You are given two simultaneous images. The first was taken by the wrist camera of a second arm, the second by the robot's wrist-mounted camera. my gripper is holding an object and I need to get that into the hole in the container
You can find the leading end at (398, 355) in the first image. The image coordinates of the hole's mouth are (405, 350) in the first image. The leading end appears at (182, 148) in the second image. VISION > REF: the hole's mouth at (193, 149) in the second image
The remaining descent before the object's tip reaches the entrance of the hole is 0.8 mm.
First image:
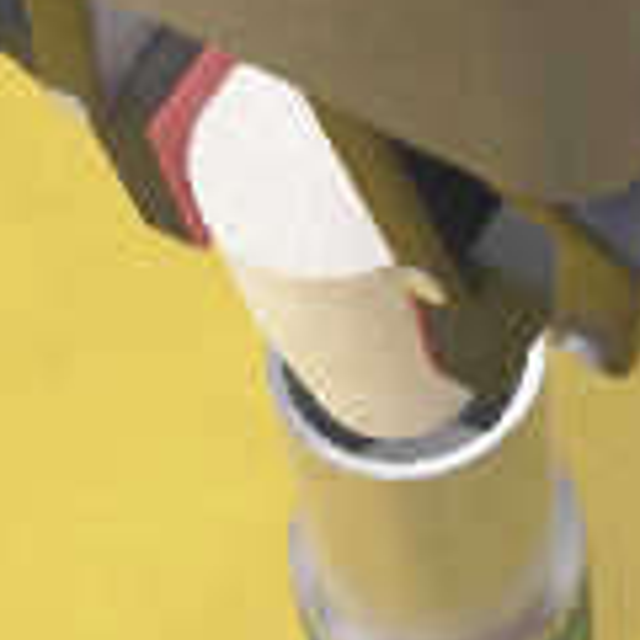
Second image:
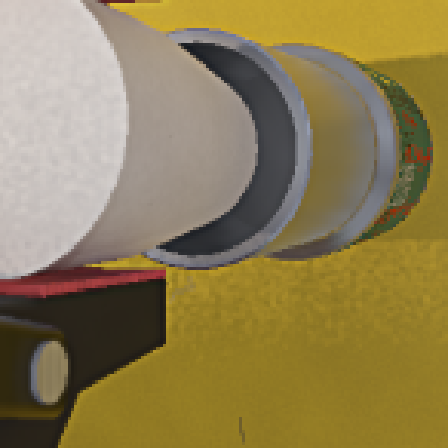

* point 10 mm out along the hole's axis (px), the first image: (398, 305)
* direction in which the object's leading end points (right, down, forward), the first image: [0.08, 0.49, 0.87]
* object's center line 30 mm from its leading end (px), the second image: (61, 133)
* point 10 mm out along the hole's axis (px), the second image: (164, 148)
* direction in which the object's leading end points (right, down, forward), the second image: [0.32, 0.00, 0.95]
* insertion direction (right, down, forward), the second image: [0.27, -0.04, 0.96]
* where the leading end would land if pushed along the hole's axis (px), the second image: (184, 148)
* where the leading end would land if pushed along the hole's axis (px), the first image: (399, 358)
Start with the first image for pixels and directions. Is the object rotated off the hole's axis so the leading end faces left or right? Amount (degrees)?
right, 4°
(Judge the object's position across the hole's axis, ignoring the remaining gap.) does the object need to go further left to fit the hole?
no
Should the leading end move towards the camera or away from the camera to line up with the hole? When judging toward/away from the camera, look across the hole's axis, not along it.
away
